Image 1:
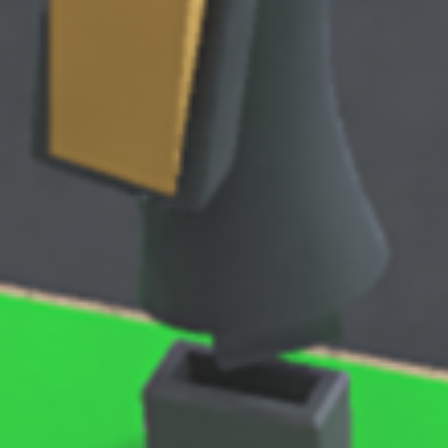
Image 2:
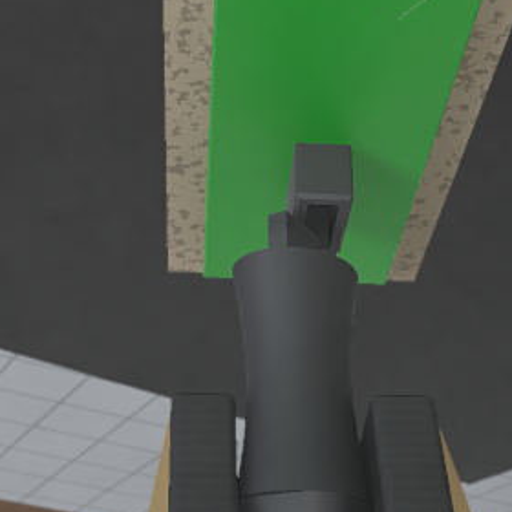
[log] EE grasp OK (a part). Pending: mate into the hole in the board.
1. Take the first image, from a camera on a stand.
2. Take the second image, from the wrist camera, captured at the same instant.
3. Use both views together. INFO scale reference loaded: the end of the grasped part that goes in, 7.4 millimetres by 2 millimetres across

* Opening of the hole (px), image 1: [245, 377]
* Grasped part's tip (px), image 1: [279, 347]
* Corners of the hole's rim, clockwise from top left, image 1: [187, 349], [323, 376], [304, 406], [167, 379]
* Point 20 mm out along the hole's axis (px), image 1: [228, 89]
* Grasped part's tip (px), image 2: [293, 226]
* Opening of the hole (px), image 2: [318, 227]
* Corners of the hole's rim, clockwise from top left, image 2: [308, 204], [339, 205], [329, 250], [299, 248]
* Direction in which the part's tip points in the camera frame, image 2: [0.00, -0.89, 0.45]
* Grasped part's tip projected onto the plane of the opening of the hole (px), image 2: [293, 221]
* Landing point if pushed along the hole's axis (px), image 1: [279, 355]

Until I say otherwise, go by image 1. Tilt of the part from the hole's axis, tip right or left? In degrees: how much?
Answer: Right, 7 degrees

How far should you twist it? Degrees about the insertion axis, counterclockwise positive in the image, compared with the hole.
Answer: -31

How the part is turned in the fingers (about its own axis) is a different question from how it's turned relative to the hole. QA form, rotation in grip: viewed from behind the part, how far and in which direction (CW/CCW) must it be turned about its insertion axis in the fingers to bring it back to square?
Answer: 31° CW

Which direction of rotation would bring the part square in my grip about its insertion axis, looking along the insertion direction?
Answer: Clockwise

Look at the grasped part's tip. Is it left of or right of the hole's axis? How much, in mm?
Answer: Right, 2.0 mm

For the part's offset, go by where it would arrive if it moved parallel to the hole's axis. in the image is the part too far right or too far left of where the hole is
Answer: too far right

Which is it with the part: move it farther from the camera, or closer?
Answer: Move it closer to the camera, 2.0 mm.

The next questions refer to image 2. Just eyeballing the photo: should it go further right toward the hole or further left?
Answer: It should go further right.
